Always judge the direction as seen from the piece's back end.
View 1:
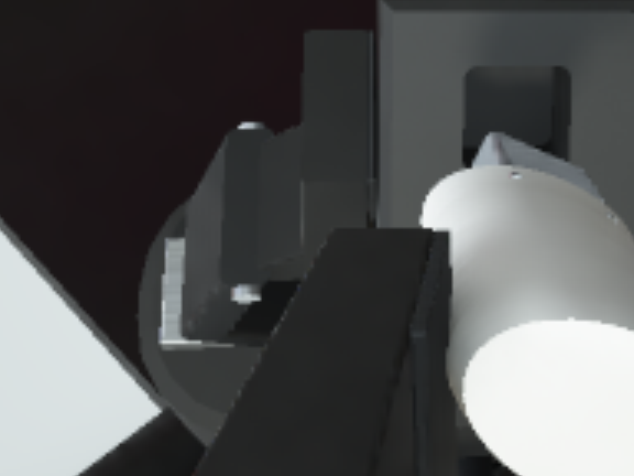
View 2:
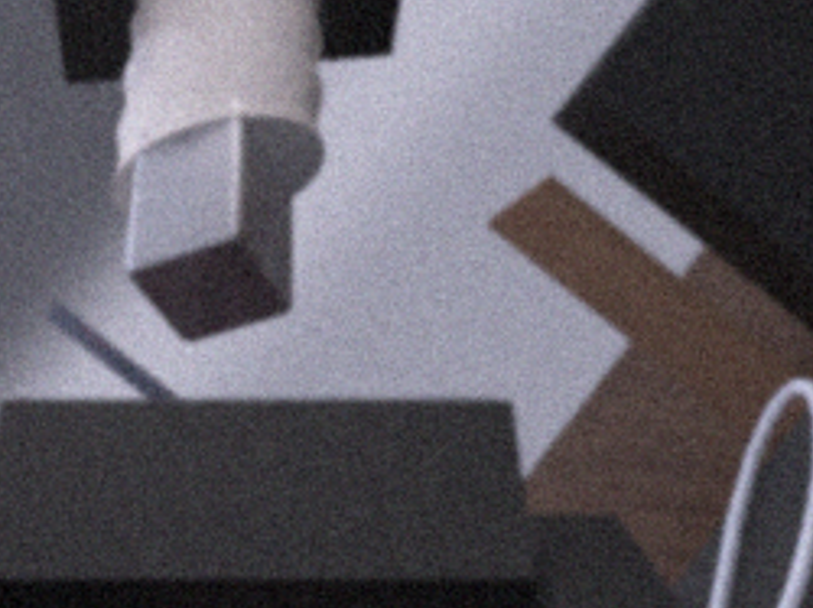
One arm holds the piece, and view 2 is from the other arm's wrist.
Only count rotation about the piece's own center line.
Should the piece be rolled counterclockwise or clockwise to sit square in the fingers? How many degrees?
27° counterclockwise
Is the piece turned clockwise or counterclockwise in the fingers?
Clockwise
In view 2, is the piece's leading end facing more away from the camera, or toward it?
Toward
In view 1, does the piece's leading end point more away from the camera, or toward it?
Away
